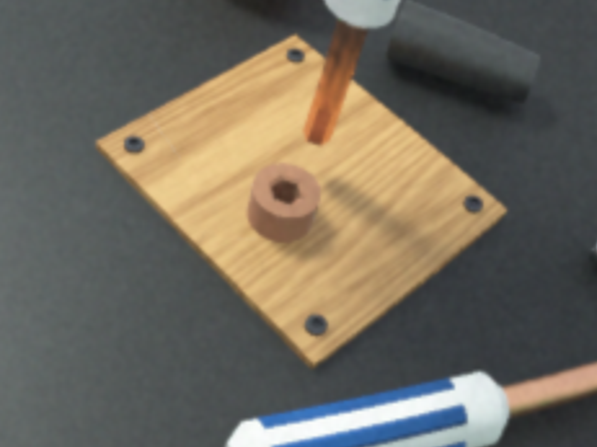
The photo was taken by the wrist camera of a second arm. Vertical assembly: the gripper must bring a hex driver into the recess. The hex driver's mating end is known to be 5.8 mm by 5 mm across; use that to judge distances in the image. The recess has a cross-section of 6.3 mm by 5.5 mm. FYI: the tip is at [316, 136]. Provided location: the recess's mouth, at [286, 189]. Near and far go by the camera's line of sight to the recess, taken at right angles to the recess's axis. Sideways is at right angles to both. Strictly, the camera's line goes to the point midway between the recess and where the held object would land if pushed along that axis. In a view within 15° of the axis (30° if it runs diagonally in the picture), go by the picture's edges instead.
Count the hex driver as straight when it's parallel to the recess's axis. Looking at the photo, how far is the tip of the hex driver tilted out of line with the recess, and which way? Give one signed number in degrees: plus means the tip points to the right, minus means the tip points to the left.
-3°
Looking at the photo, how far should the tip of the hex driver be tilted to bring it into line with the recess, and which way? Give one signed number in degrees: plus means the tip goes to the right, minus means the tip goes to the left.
3°
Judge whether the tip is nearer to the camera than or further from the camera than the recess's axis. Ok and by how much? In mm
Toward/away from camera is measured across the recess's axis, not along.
14 mm further
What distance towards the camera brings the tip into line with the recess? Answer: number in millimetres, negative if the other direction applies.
14
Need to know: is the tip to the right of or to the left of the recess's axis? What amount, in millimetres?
3 mm right
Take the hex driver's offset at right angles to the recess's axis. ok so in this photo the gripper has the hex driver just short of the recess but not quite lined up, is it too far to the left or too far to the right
too far to the right
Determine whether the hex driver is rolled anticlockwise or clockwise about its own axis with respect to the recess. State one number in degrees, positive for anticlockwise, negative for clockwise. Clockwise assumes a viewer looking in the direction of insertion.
2
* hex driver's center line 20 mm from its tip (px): [340, 64]
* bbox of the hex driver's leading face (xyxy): [303, 126, 329, 147]
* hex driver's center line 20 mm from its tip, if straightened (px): [335, 62]
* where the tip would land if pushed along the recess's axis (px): [314, 142]
